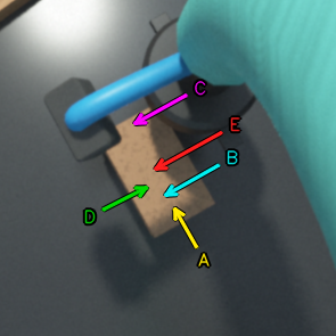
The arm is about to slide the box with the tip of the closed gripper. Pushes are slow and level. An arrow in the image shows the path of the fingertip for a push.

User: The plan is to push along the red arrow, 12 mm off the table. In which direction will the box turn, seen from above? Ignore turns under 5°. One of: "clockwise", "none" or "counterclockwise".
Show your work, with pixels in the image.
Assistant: The push goes from (221, 132) to (156, 168).
In the image, it goes mostly left.
The center of mass is at (154, 171).
The push's line passes through the center of mass.
Pushing left, through the center of mass, slides it with almost no turn.
Answer: none
